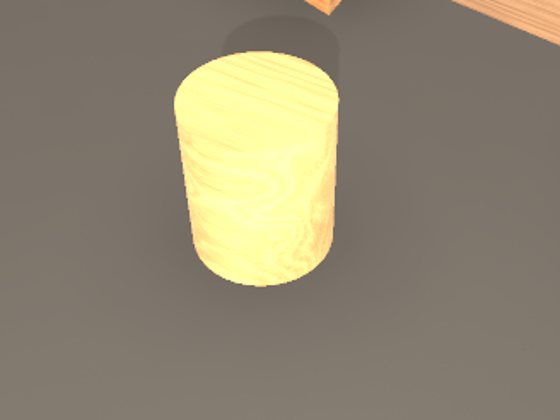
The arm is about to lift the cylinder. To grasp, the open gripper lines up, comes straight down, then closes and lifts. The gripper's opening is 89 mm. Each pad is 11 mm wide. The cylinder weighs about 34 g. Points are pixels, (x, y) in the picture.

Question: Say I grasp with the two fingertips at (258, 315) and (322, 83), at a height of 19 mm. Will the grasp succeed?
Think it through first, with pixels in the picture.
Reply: Way in: clear.
The fingers overlap it by 27 mm from their tips.
Width at the pads: 38 mm
Once gripped, the pads press on it about 5° from head-on.
Weight: about 34 g
Center of mass: (260, 170), 9 mm horizontally from the middle of where it's gripped
The pads can hold that.
Answer: Yes.
